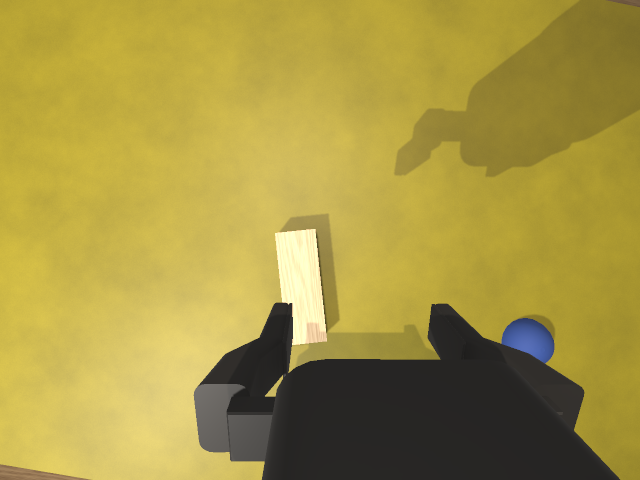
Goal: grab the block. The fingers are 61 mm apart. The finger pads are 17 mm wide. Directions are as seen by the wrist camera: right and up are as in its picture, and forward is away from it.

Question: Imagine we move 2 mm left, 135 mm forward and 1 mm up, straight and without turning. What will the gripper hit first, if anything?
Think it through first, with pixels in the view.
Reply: Path of the gripper's tip: (361, 320) to (337, 279)
Height above the table: 146 mm to 11 mm
After 121 mm, a finger hits the block at (295, 290).
Answer: The block
